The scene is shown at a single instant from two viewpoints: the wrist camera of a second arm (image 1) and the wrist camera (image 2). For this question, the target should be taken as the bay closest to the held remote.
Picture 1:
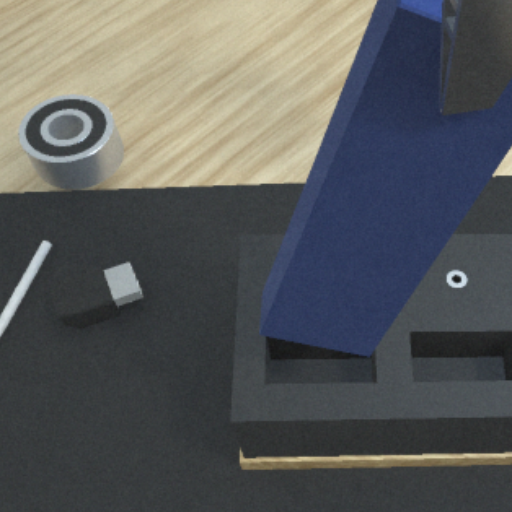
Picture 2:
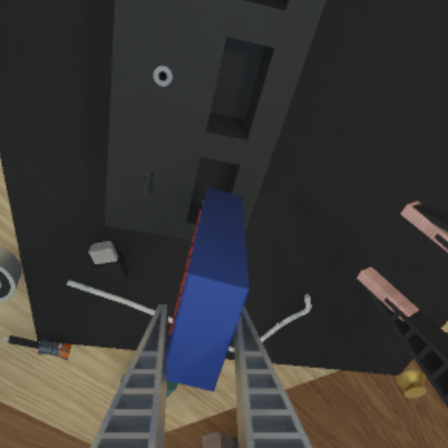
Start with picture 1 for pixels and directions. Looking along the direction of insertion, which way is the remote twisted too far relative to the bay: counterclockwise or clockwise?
clockwise
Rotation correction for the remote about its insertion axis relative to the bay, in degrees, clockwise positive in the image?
-2.1
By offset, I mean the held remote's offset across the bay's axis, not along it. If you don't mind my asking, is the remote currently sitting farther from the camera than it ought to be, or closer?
closer
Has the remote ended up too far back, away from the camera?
No
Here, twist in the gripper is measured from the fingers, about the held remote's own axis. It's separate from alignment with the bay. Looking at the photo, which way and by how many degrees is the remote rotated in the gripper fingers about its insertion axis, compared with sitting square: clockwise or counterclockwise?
clockwise, 14.4°
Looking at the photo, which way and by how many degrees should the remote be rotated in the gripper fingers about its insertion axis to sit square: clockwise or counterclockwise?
counterclockwise, 14.4°
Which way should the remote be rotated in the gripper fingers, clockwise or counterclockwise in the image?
Counterclockwise
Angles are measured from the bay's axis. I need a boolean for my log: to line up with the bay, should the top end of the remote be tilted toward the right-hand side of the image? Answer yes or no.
no
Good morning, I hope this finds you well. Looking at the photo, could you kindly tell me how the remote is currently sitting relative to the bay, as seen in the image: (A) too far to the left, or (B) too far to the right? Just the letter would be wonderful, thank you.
A
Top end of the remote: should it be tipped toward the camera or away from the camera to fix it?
toward
